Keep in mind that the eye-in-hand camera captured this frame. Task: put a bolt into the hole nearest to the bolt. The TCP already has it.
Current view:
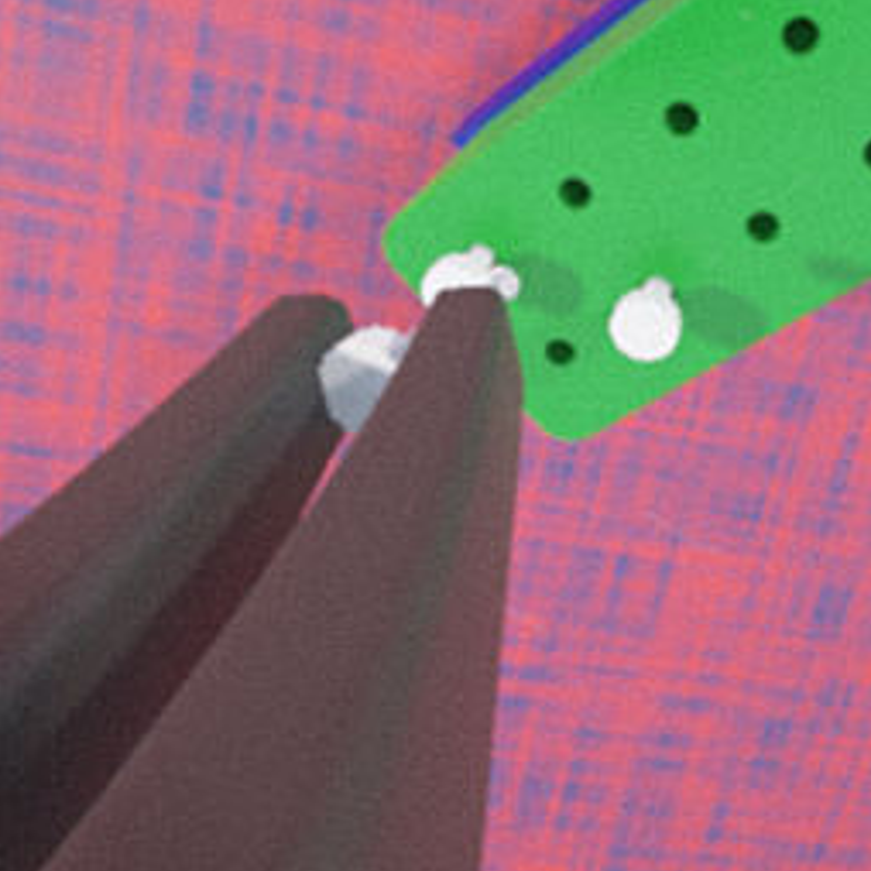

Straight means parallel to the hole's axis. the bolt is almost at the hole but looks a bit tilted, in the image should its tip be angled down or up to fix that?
its tip should be angled up.
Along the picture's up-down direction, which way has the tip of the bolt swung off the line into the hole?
Downward
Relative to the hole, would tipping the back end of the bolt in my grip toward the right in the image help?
Yes
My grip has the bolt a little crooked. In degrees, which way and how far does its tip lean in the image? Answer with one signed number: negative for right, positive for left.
-7°
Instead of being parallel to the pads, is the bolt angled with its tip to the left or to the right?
Right
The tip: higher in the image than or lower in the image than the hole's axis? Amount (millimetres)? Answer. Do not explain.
Higher, 2 mm
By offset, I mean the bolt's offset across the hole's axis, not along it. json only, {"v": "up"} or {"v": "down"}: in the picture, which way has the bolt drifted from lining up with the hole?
{"v": "up"}
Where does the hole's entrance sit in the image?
(574, 193)
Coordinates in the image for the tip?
(503, 283)
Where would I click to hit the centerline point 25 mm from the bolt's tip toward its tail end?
(390, 372)
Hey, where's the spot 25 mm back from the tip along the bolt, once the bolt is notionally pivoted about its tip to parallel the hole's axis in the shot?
(424, 405)
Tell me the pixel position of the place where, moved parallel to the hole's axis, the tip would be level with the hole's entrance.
(570, 178)
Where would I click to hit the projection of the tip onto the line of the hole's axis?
(509, 301)
